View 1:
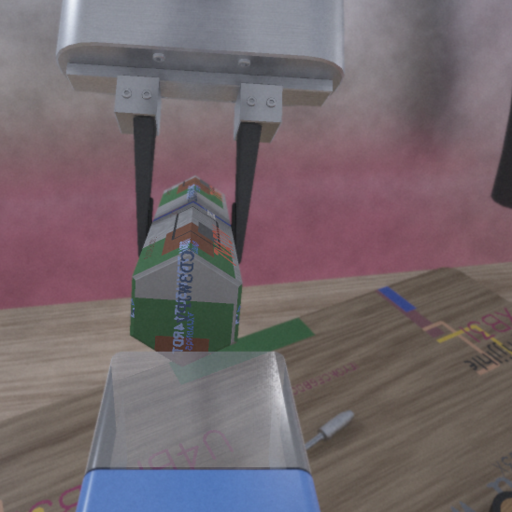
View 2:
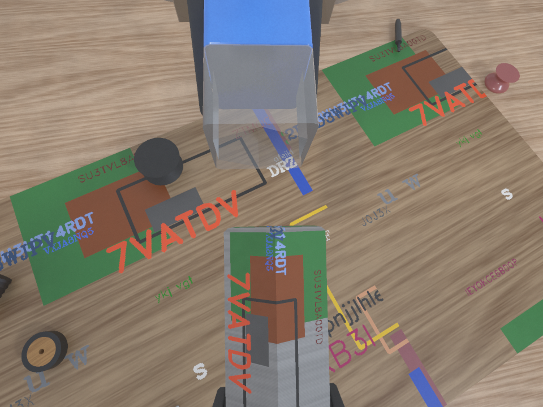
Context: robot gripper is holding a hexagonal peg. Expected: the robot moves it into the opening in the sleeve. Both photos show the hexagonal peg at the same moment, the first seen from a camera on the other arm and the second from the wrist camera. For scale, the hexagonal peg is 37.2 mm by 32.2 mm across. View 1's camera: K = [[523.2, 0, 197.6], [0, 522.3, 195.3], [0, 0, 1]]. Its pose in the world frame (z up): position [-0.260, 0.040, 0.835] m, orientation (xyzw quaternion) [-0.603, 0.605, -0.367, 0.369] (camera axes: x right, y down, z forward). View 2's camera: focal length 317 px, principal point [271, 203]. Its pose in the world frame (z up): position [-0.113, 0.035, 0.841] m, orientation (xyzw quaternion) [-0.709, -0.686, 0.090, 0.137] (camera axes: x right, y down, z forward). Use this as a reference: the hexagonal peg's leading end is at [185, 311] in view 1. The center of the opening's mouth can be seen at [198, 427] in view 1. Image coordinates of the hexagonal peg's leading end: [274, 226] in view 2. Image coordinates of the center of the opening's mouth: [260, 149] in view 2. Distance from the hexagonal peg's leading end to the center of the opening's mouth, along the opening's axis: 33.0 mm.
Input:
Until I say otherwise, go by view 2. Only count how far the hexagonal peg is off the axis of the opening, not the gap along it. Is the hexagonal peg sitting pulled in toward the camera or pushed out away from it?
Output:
Pulled in toward the camera, 10.5 mm.

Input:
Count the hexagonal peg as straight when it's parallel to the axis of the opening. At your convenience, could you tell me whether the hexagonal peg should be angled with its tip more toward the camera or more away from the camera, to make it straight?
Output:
Away

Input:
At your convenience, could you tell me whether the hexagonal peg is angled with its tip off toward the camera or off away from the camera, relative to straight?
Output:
Toward

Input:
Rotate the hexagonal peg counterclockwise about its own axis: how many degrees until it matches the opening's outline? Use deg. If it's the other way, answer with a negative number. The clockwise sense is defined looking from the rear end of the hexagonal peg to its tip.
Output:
-4

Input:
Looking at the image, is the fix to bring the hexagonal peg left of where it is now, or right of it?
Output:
The fix is to bring it left.

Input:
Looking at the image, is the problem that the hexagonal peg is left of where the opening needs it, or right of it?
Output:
It's right of it.

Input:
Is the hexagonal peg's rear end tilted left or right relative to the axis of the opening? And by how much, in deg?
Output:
1 degree left

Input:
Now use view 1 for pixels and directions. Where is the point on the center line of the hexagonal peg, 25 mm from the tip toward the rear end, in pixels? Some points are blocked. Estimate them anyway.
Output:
[187, 280]

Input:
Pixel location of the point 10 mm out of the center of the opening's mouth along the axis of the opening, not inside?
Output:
[198, 397]

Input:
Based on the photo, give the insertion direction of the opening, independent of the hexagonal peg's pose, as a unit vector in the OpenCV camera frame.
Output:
[0.00, 0.37, -0.93]

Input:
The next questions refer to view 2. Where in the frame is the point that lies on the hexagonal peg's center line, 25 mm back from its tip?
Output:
[275, 299]

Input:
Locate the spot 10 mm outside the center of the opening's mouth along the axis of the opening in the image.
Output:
[260, 173]

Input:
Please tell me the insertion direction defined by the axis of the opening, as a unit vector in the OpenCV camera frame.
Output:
[-0.04, -0.97, 0.22]

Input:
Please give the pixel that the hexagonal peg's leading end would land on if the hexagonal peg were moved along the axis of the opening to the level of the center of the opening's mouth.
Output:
[270, 138]

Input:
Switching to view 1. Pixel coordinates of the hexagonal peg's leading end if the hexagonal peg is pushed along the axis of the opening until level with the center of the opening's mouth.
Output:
[182, 392]

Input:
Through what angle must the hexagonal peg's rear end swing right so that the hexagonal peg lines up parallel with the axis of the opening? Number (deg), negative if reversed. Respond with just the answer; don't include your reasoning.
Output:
-1
